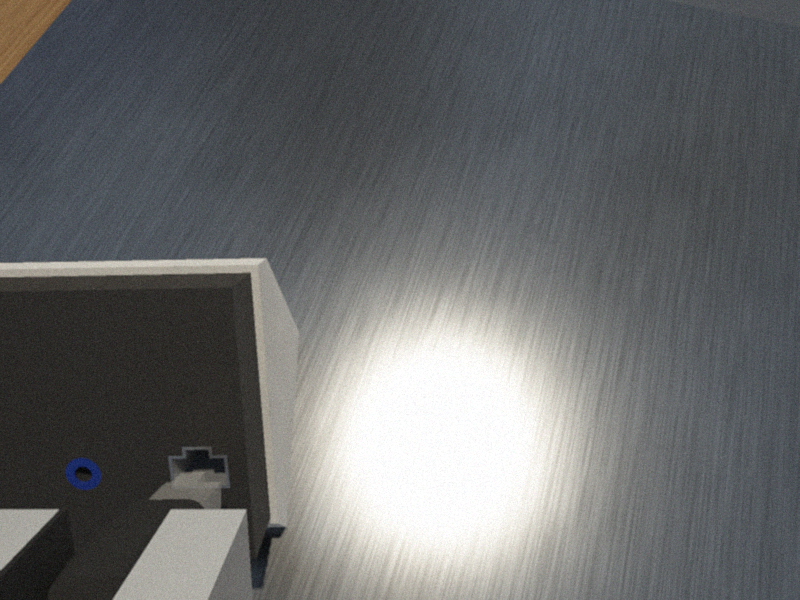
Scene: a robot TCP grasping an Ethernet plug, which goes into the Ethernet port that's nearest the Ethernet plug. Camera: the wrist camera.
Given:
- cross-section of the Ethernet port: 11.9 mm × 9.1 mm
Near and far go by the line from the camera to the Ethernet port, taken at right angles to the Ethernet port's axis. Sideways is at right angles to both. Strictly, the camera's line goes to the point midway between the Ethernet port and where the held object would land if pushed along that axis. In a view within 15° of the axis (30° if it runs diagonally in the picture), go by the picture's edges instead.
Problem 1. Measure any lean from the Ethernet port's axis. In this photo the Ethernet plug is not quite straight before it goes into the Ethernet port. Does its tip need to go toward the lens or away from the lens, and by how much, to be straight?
Toward the lens, 10°

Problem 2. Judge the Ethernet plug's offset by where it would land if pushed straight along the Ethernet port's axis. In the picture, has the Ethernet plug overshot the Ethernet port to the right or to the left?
It has overshot to the right.

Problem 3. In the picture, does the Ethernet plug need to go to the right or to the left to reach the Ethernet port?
It needs to go to the left.
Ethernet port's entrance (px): (199, 472)
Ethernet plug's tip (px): (194, 497)
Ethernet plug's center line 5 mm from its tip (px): (185, 506)
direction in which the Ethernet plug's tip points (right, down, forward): [-0.02, -0.05, 1.00]
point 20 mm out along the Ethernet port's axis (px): (165, 526)
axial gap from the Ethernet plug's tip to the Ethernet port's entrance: 8.8 mm
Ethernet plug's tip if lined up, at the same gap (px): (185, 493)
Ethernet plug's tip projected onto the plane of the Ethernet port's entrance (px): (207, 475)
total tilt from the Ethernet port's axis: 11°
